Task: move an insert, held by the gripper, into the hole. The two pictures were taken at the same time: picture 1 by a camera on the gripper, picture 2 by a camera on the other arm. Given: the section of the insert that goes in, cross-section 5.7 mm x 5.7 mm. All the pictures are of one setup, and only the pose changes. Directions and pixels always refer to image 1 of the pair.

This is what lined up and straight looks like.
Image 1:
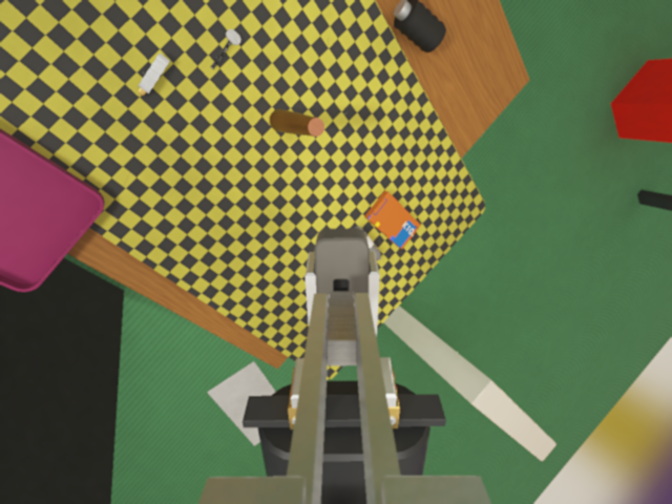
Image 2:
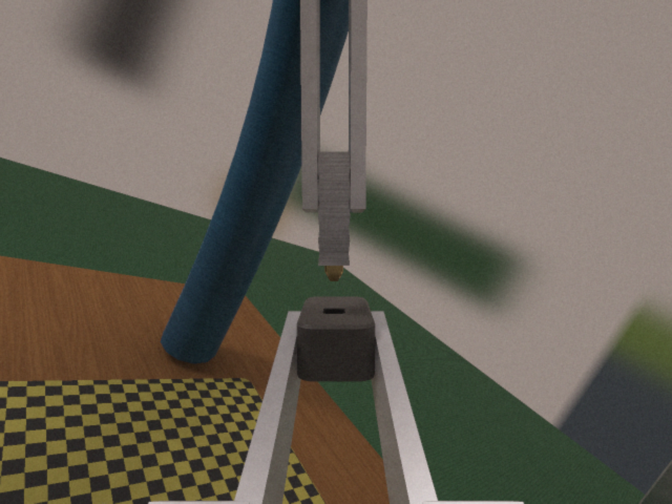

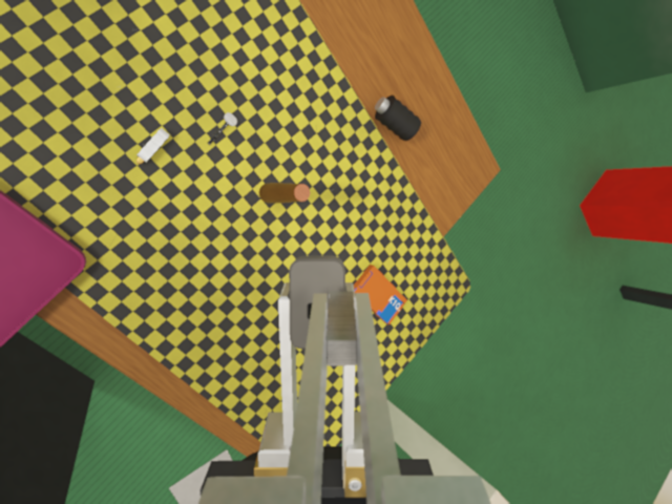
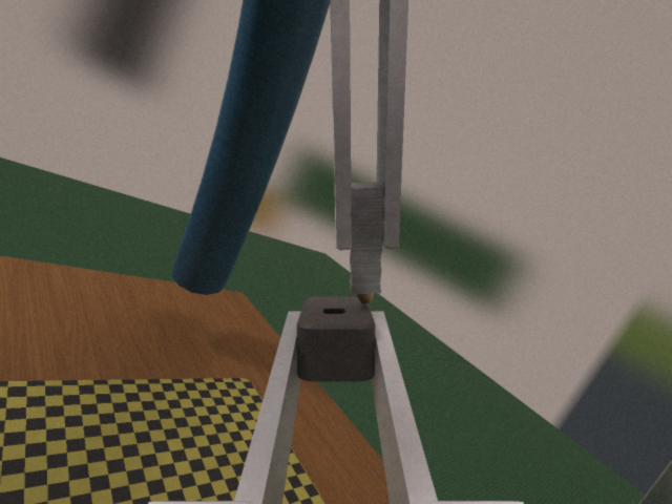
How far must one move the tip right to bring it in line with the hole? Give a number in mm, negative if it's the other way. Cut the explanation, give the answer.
-10.2
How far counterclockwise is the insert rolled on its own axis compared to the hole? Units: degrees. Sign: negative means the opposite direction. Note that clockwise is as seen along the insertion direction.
1
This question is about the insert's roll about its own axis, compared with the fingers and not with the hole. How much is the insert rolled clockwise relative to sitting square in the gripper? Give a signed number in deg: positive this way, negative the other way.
0
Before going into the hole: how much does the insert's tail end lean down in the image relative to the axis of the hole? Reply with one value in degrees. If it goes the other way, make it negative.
15
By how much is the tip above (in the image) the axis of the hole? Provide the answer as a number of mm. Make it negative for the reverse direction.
6.3
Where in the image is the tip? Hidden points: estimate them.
(341, 296)
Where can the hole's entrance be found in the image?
(315, 311)

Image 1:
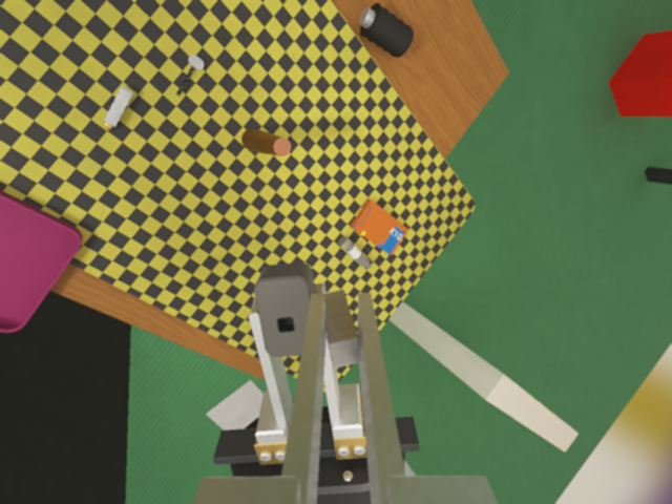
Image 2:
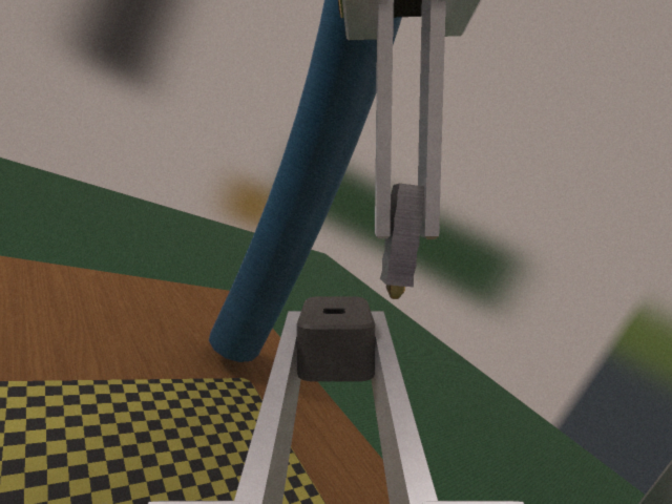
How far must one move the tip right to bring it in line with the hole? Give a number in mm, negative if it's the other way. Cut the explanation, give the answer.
-17.0
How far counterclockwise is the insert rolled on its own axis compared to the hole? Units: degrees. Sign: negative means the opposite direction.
6
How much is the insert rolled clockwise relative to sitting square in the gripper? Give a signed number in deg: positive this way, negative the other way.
-10
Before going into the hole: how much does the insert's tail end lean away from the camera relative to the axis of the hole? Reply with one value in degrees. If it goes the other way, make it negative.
-1
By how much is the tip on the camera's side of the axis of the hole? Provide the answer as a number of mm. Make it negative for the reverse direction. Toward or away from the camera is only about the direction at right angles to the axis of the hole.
16.7
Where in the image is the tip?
(332, 296)
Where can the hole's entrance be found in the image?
(285, 324)

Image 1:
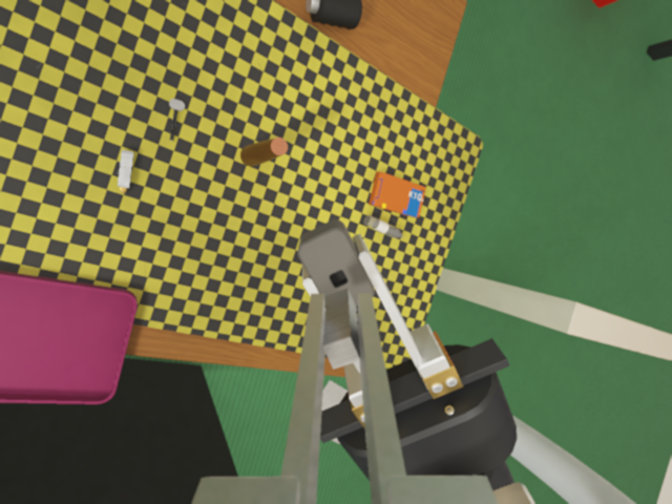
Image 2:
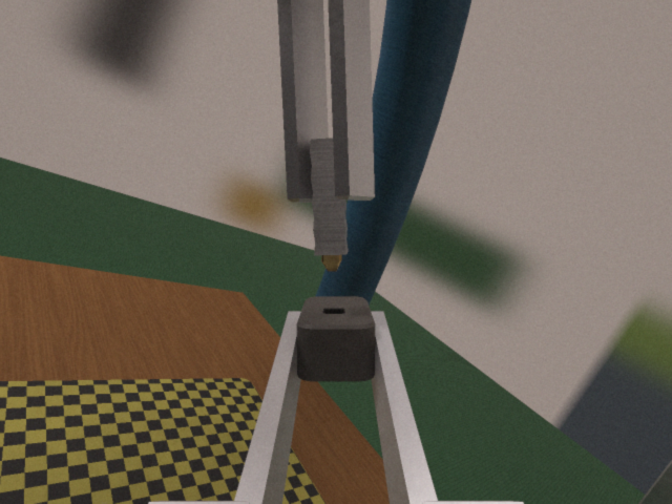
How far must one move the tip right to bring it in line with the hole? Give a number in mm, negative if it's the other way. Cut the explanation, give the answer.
-0.3
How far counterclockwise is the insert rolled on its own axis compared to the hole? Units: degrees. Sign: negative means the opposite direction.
-5
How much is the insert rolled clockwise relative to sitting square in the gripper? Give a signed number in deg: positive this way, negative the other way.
-20
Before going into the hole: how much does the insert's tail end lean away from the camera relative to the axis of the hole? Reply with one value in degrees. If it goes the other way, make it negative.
1
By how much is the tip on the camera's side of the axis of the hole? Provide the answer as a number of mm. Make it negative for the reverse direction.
-2.2
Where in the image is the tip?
(340, 296)
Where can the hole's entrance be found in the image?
(338, 279)
